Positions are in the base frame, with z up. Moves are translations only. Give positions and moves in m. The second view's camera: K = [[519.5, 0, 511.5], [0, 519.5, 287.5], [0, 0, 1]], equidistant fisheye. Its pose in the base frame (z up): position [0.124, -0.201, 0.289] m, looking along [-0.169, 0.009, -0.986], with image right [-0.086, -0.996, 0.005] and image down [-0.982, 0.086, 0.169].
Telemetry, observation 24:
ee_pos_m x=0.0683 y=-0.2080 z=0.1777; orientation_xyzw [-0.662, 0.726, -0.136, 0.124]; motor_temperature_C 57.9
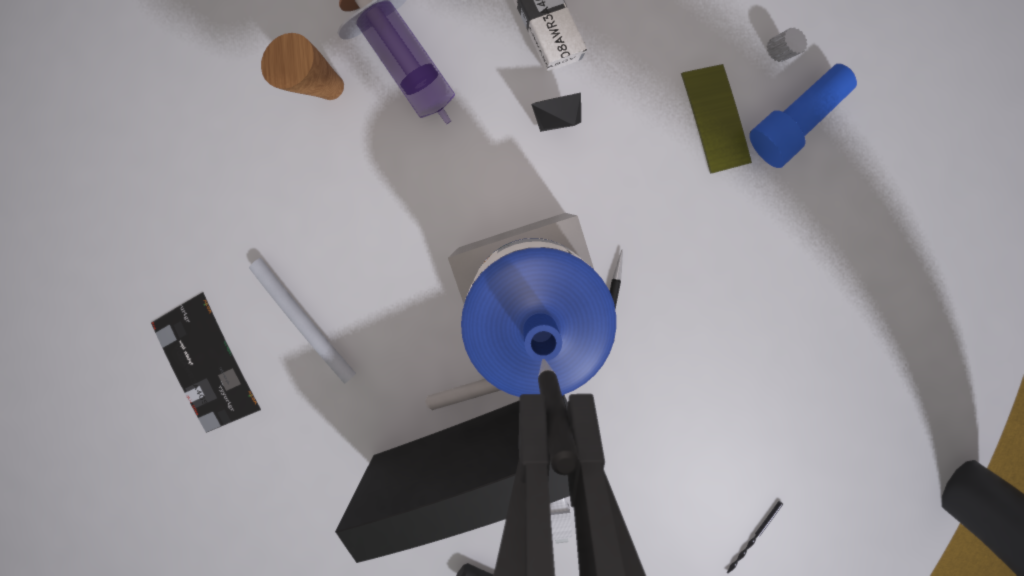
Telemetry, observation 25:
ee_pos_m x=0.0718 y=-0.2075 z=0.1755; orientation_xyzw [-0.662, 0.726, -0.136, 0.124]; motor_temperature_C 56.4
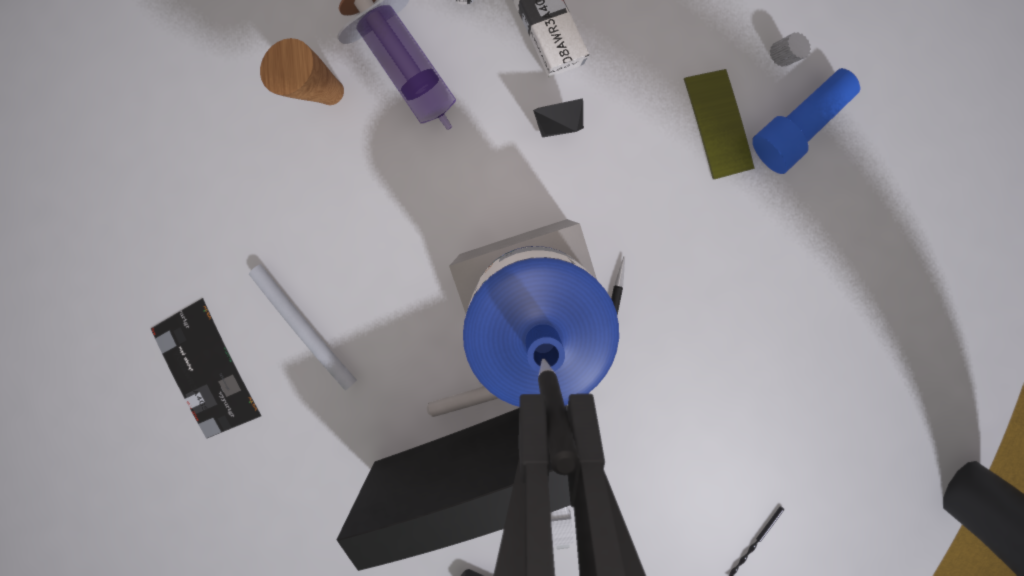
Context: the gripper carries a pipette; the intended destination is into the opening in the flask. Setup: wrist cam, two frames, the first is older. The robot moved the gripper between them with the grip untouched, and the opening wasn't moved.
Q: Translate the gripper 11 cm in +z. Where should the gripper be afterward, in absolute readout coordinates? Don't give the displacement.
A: x=0.0718 y=-0.2075 z=0.2855
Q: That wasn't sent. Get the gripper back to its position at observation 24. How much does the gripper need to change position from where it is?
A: x=-0.0035 y=-0.0005 z=0.0022
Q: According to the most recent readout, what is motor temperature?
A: 56.4 C
